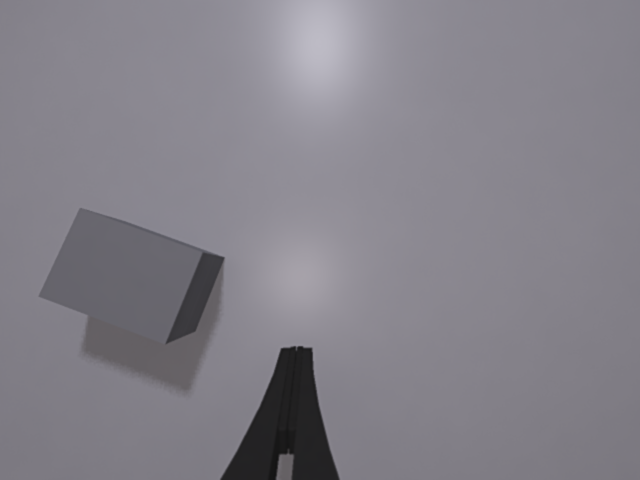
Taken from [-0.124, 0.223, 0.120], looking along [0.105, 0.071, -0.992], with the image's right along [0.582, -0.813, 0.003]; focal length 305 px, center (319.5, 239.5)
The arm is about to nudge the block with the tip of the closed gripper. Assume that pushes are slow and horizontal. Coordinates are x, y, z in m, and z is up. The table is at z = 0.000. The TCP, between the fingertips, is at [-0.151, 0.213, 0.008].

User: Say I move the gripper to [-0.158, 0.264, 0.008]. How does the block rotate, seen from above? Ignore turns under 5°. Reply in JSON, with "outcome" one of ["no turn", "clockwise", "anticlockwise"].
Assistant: {"outcome": "no turn"}

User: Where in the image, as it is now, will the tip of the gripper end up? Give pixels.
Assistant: [172, 287]

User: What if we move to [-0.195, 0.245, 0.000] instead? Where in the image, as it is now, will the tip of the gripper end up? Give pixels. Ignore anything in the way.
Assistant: [160, 399]

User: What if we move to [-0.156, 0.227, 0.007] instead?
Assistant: [257, 345]
